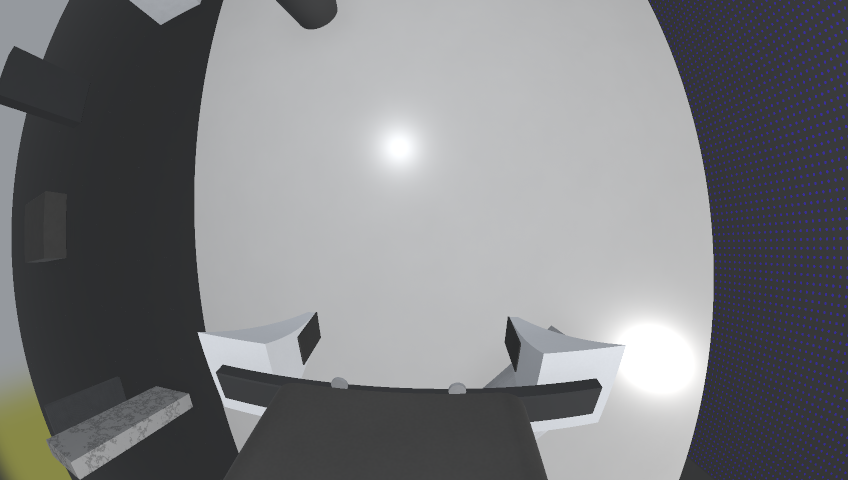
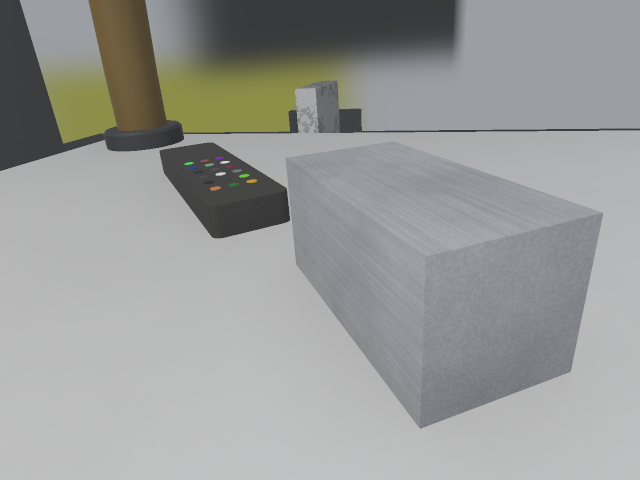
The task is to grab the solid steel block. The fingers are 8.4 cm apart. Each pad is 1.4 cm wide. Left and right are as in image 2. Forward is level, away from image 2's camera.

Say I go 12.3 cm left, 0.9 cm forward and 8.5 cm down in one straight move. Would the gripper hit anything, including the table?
No.
